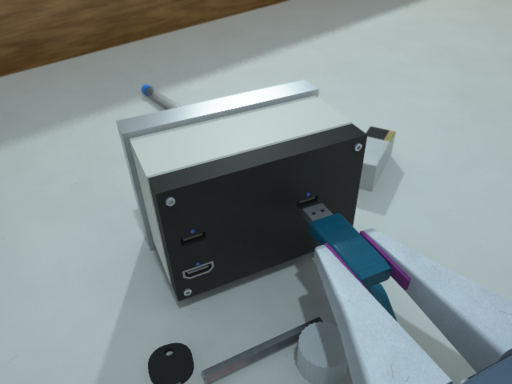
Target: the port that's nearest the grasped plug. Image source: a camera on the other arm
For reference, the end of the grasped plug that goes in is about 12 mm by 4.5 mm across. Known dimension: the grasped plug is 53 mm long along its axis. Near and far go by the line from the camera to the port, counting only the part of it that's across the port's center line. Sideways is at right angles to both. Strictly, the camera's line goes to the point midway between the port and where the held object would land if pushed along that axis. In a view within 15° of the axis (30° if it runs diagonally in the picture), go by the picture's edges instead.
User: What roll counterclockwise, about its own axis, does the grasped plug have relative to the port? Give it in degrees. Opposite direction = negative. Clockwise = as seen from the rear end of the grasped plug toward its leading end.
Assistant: -2
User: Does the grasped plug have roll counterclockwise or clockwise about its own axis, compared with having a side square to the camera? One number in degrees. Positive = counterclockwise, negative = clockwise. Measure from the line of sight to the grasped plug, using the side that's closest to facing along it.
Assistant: -35
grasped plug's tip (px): (311, 209)
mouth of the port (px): (307, 202)
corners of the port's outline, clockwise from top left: (297, 201), (318, 195), (317, 202), (297, 209)
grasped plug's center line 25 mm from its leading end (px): (339, 239)
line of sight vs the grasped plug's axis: 50°
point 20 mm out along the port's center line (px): (328, 225)
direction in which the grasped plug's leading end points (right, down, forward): [-0.42, -0.54, 0.72]
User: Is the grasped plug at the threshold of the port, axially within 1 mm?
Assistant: no
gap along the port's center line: 5.5 mm
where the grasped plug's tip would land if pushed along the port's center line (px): (306, 203)
